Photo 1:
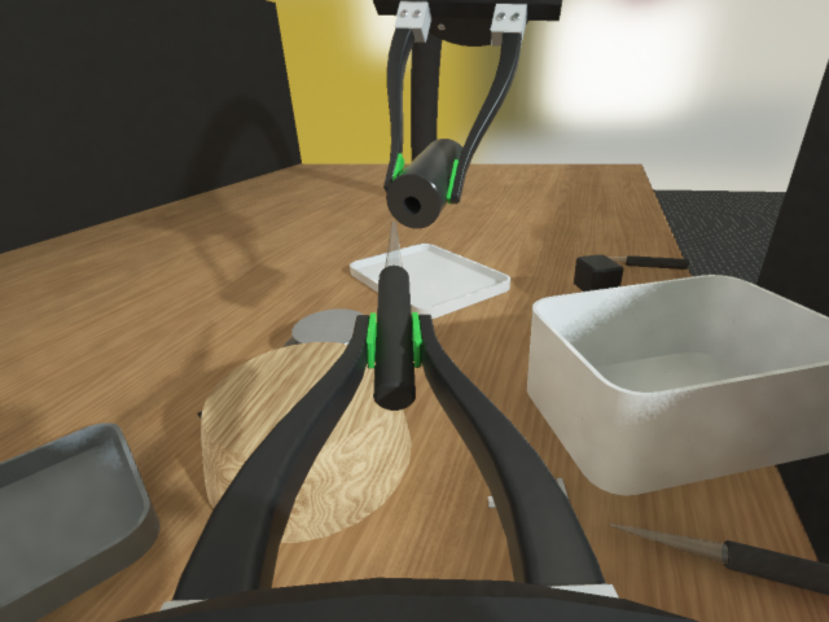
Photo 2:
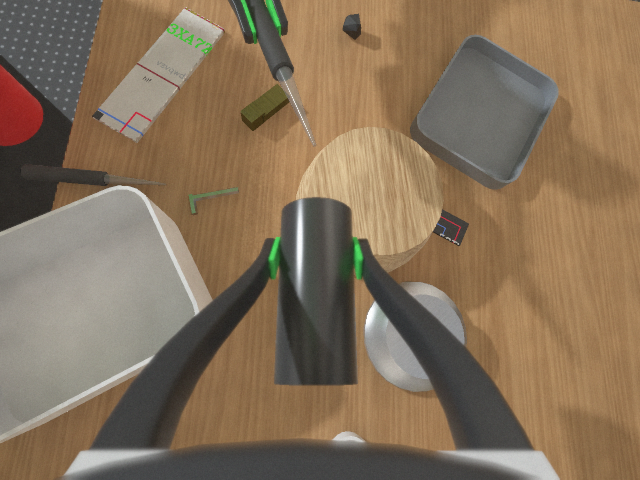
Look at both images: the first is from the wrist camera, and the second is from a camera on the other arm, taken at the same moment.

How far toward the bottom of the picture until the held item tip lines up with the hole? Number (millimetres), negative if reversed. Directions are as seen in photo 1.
5.0

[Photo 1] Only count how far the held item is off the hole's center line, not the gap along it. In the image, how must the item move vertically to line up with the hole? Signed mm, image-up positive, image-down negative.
-5.0 mm

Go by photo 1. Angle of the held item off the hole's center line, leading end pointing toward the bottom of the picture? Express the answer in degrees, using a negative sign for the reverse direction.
-1

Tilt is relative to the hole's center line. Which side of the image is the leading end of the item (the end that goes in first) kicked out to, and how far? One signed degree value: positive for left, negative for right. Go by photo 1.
20°

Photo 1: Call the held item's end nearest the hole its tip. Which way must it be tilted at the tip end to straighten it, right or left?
right
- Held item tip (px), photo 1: [393, 222]
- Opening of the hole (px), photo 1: [411, 205]
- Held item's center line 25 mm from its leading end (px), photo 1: [393, 248]
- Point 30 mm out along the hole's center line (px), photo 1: [392, 228]
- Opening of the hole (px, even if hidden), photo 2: [318, 214]
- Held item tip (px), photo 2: [314, 145]
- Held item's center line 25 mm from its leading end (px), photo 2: [297, 106]
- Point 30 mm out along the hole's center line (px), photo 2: [318, 157]
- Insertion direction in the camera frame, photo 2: [0.00, 0.94, -0.35]
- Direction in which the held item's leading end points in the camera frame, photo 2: [0.34, 0.88, -0.34]
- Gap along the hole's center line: 33.2 mm
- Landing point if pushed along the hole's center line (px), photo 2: [314, 209]
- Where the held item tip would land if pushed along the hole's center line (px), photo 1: [414, 197]

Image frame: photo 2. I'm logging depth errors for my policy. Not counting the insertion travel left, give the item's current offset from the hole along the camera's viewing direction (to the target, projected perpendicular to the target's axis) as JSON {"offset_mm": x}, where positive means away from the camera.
{"offset_mm": -5.0}

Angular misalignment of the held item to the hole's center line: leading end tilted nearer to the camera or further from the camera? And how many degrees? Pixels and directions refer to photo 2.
1° nearer
